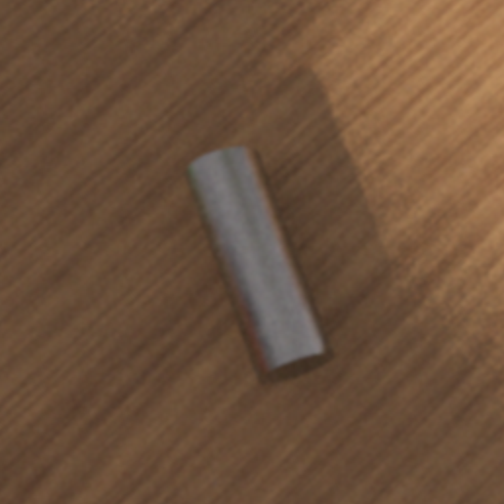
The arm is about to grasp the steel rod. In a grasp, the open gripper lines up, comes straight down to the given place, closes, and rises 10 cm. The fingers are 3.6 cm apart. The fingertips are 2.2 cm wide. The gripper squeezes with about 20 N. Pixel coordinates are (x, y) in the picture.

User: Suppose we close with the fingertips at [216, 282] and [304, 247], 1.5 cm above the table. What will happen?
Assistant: It's held firmly, and lifts cleanly.
